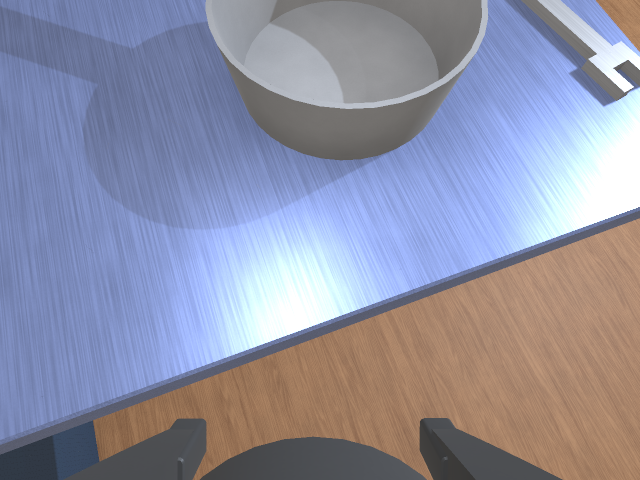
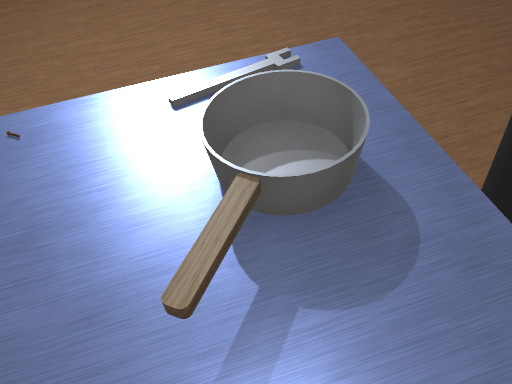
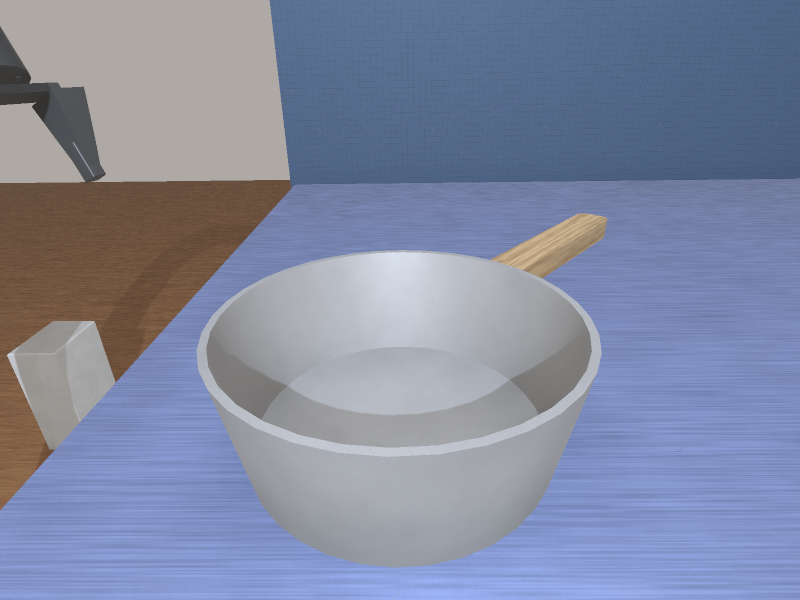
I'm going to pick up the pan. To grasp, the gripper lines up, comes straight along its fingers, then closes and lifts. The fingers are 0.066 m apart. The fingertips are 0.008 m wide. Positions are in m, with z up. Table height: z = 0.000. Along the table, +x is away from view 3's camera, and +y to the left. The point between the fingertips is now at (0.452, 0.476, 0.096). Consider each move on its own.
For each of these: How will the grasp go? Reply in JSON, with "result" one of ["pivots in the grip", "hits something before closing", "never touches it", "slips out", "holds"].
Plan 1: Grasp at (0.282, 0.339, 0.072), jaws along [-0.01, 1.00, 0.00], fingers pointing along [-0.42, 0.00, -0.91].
{"result": "never touches it"}
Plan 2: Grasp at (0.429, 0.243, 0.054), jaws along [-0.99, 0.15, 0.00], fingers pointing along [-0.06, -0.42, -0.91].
{"result": "pivots in the grip"}
